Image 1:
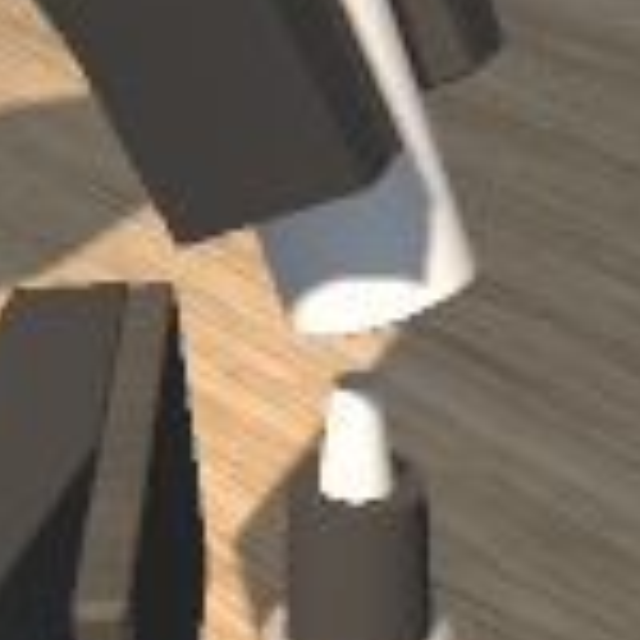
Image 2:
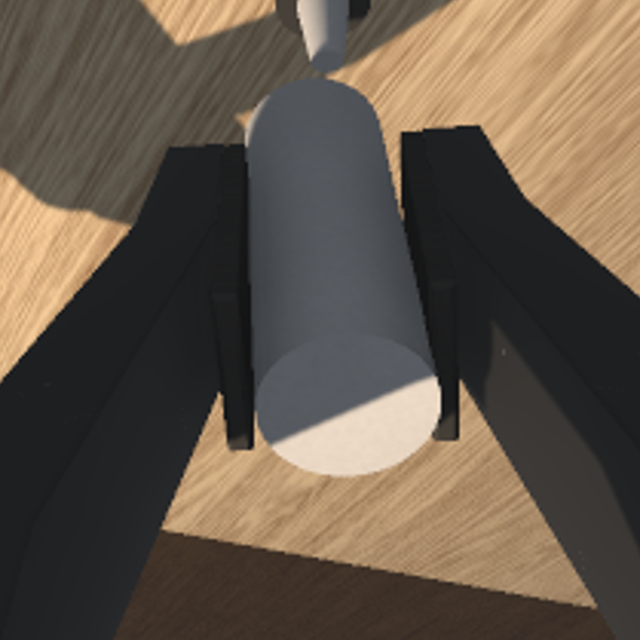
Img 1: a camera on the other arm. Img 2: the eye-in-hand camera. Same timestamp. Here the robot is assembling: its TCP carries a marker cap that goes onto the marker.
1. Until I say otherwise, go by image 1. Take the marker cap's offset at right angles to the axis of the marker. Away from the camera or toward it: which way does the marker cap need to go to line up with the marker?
away

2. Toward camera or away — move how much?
3.3 mm away from the camera.

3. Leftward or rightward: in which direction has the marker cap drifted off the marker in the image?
Rightward

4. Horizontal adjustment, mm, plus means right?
-2.3 mm

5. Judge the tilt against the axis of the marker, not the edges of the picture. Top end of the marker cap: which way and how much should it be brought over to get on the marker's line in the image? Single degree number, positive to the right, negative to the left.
18°

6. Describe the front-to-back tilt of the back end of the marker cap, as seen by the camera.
Leaning away from the camera

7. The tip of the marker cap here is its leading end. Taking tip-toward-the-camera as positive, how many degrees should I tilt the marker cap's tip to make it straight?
-9 degrees
